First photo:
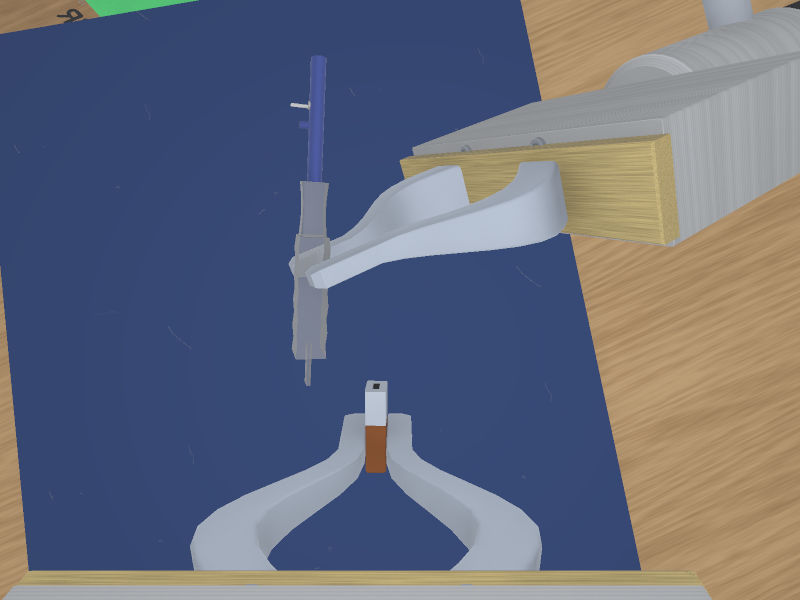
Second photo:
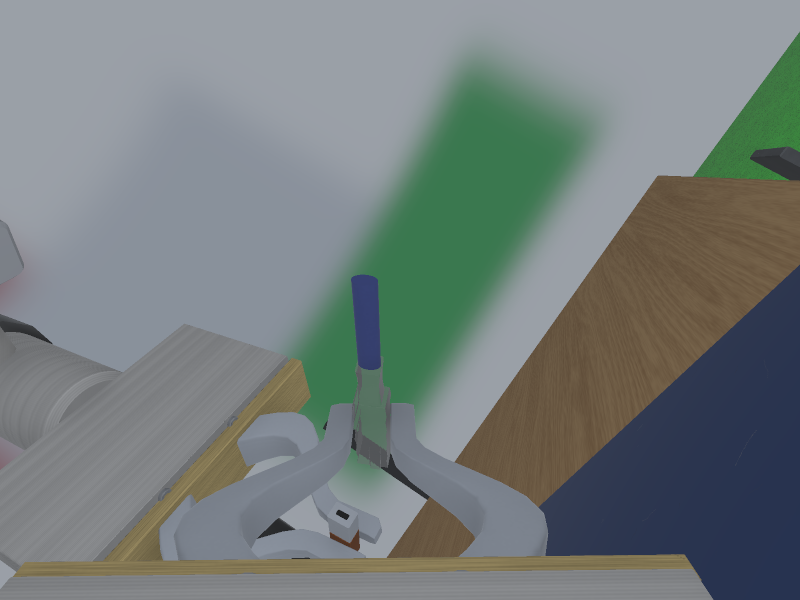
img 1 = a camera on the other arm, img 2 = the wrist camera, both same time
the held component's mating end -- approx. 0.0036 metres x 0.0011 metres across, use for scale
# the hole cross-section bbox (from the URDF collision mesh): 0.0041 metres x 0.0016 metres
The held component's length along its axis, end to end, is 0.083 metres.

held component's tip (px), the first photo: (307, 383)
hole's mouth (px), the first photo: (376, 386)
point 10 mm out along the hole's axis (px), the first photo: (376, 350)
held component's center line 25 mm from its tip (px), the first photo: (310, 294)
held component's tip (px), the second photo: (375, 467)
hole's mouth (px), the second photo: (342, 514)
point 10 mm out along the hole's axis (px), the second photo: (340, 497)
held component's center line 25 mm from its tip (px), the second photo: (373, 425)
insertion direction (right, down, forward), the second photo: [-0.02, 0.77, 0.64]
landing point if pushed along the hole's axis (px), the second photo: (375, 467)
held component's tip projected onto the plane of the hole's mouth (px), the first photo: (307, 384)
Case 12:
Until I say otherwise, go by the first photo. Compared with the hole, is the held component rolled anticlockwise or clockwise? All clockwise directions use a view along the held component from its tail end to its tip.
anticlockwise
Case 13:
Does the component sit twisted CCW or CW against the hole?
It sits twisted 19.3° CCW.
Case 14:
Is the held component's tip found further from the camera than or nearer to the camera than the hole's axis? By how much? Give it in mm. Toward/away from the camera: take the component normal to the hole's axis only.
3.5 mm further
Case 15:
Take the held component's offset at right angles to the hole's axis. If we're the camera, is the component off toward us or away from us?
away from us
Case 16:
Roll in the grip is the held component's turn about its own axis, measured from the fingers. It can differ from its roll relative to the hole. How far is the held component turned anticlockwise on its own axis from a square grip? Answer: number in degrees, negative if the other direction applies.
-9.5
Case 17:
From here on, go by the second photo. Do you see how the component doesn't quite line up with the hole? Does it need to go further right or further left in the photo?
It needs to go further left.
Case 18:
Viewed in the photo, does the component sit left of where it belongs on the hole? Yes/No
No
